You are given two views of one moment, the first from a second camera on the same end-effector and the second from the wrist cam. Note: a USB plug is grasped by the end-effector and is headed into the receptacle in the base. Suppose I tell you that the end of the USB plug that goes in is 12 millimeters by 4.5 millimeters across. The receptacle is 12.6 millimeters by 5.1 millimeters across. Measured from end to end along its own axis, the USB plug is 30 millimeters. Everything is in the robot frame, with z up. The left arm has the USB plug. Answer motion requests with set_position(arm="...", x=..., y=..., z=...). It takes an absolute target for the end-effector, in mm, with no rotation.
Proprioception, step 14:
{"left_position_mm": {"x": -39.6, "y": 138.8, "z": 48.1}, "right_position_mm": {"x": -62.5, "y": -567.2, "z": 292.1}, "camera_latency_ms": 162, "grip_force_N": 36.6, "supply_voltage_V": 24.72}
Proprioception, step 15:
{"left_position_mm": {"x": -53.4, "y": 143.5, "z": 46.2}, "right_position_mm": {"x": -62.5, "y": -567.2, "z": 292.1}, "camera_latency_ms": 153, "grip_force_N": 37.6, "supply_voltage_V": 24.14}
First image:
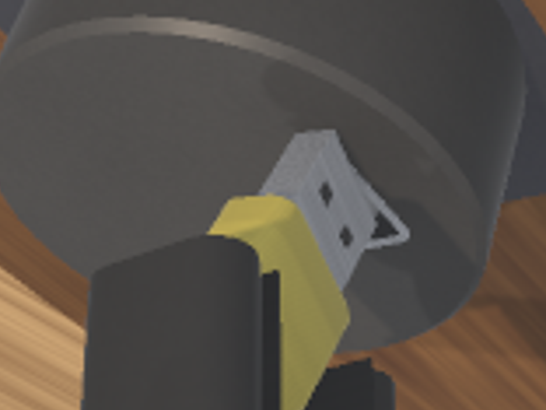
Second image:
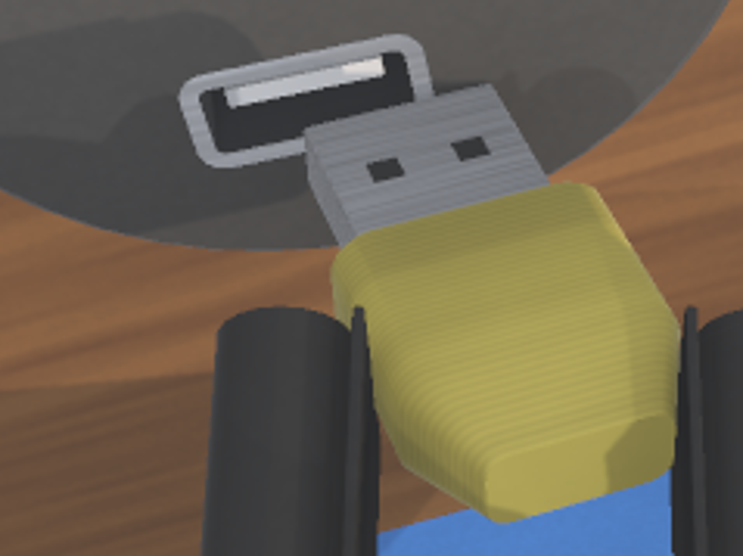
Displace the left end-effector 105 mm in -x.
set_position(arm="left", x=-158.4, y=143.5, z=46.2)
